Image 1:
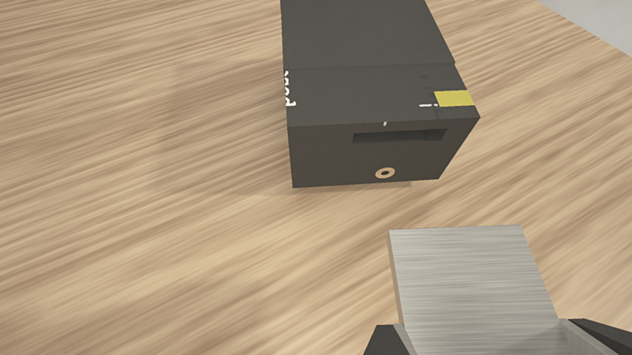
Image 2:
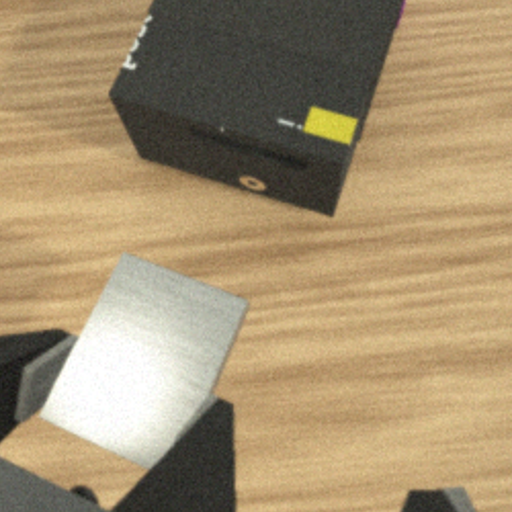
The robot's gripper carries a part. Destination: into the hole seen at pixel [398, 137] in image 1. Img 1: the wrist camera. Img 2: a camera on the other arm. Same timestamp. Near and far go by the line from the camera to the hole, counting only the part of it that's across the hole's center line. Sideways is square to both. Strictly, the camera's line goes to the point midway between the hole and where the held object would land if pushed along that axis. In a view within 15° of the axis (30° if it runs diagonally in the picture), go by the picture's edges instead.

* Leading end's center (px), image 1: (450, 230)
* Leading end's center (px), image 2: (186, 278)
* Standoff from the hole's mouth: 43.6 mm
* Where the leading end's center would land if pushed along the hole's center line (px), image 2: (246, 127)
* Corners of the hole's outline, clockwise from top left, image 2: (188, 126), (307, 161), (306, 171), (192, 137)
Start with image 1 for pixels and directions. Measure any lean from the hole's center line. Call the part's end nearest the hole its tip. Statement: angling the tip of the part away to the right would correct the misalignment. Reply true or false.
false
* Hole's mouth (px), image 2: (247, 149)
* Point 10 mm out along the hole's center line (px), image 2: (235, 179)
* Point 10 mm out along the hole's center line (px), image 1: (405, 158)
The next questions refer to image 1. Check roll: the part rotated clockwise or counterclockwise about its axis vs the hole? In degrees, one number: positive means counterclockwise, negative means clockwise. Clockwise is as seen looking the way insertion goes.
+4
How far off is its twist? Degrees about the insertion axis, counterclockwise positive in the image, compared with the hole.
+4
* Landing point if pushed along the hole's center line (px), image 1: (410, 111)
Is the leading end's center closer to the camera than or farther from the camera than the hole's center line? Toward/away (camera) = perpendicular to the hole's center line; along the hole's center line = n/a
Closer
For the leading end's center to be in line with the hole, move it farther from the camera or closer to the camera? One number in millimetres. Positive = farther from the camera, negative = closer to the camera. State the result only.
+12.2
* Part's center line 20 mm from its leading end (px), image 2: (150, 356)
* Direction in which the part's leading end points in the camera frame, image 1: [-0.02, -0.85, 0.53]
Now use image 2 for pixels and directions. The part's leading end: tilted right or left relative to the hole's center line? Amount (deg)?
3 deg right
